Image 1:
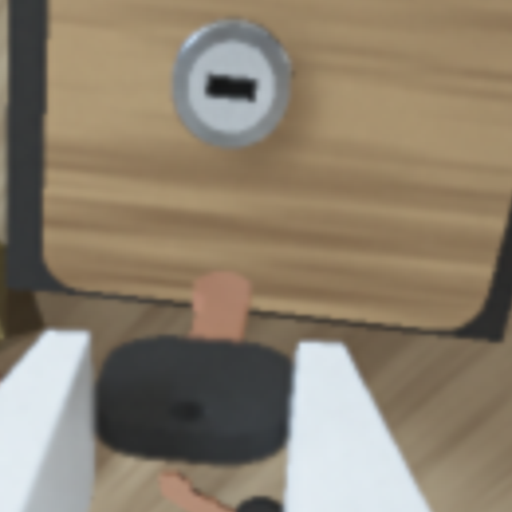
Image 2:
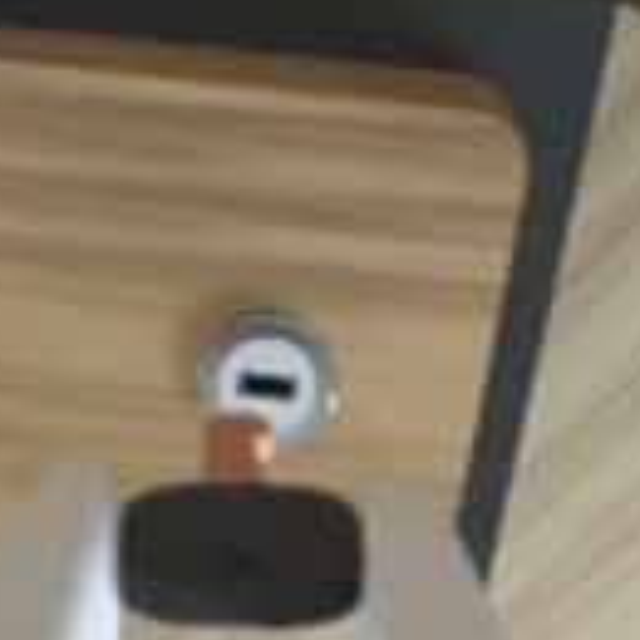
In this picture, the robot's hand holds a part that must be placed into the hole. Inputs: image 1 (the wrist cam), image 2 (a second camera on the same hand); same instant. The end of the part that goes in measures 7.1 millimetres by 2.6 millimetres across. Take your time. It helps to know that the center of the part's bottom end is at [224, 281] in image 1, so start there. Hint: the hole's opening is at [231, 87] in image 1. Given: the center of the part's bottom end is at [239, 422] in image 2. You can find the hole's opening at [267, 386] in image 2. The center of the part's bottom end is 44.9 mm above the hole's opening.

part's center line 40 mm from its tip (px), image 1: [183, 443]
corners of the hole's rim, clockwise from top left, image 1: [206, 73], [258, 78], [255, 102], [204, 96]
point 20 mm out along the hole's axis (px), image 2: [259, 446]
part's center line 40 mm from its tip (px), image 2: [240, 602]
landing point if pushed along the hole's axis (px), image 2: [261, 286]
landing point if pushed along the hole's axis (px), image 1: [235, 176]
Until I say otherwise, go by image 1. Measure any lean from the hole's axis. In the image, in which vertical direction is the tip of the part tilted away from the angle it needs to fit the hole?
Up
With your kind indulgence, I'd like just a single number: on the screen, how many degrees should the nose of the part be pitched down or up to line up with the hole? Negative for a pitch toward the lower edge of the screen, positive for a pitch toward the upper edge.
-2.0°
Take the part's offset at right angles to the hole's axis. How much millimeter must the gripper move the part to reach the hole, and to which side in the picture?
1.1 mm to the left
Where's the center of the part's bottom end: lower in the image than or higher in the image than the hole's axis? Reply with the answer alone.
lower
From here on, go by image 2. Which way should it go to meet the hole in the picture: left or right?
Right
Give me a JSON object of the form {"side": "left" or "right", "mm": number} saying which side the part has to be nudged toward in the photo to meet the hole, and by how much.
{"side": "right", "mm": 2.6}
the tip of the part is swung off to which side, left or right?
left
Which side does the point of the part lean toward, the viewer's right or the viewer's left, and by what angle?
The viewer's left, 3.4°
